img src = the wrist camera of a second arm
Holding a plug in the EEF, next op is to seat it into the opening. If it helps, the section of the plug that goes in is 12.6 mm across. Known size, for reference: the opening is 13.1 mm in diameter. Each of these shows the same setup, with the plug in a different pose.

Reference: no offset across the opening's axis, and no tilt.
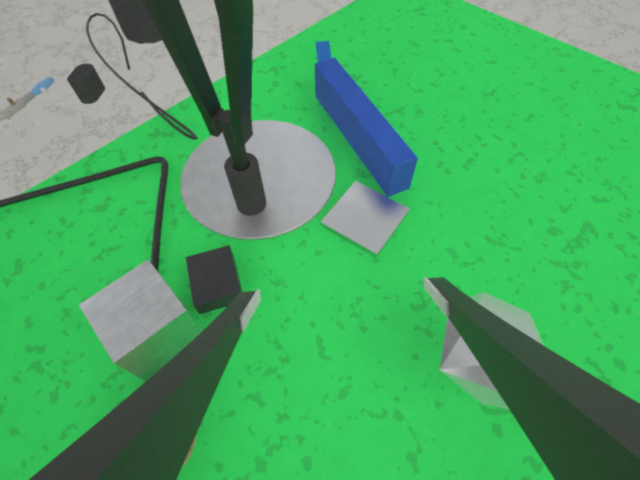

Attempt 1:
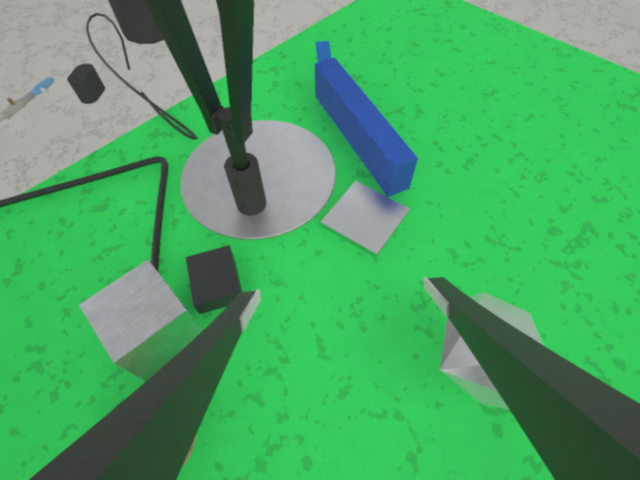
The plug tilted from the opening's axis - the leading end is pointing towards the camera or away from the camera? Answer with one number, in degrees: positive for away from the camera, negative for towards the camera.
0
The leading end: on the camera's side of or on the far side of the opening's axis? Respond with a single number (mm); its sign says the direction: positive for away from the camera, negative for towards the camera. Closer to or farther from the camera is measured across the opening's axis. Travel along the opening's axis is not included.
0.0
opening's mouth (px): [241, 164]
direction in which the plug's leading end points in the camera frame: [0.01, 0.54, 0.84]
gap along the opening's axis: 1.7 mm

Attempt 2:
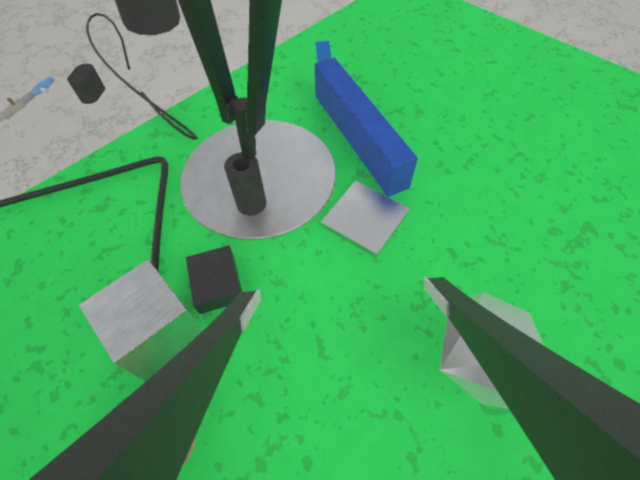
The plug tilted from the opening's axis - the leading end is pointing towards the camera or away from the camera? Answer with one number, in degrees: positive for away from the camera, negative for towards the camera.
0
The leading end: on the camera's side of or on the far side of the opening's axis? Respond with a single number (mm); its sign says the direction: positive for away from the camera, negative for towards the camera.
6.5
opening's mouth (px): [241, 164]
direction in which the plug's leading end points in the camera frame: [-0.05, 0.55, 0.83]
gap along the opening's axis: 2.1 mm
